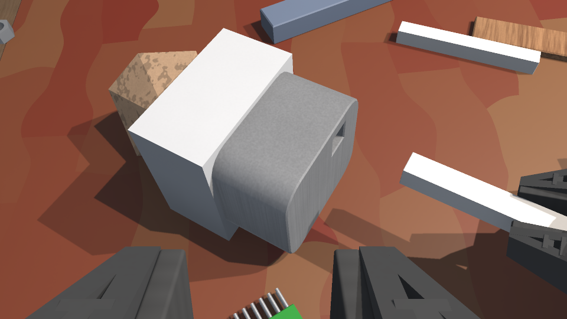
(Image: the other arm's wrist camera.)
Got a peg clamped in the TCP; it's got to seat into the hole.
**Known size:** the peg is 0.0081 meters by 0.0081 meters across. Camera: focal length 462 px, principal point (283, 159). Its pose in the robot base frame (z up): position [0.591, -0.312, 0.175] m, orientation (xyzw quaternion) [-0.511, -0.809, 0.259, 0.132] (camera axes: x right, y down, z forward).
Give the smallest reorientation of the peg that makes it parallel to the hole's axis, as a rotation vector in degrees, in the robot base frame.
[0, 0, 0]
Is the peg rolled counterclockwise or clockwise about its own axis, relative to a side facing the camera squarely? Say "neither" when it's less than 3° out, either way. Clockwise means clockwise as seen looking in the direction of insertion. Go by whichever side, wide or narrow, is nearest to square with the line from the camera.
clockwise
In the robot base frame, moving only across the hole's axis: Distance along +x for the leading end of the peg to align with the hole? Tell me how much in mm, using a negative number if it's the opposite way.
+0.1
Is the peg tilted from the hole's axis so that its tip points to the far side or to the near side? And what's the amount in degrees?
0°
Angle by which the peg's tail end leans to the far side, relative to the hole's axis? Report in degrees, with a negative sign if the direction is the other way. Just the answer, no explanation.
0
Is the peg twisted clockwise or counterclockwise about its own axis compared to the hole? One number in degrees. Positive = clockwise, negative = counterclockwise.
0
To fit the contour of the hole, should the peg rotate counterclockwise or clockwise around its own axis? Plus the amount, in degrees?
0°
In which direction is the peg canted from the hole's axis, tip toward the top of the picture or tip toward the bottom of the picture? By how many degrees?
0°
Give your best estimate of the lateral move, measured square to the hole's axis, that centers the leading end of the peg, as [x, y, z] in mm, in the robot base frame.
[0.1, 0.0, 0.3]
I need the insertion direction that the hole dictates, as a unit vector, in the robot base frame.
[-0.07, -1.00, 0.00]
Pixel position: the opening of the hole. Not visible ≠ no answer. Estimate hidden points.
(338, 138)
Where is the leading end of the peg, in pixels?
(405, 167)
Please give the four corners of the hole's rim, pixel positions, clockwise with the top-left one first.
(345, 121), (343, 137), (332, 155), (333, 140)
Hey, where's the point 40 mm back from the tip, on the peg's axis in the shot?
(529, 221)
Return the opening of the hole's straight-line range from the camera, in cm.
16.2 cm
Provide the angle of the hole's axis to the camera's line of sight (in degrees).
77°
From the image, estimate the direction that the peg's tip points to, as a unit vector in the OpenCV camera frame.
[-0.86, -0.40, 0.32]
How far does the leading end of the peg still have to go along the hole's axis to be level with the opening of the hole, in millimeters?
24.8 mm
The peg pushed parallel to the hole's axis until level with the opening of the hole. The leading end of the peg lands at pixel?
(338, 139)
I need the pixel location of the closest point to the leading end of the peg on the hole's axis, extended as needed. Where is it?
(405, 167)
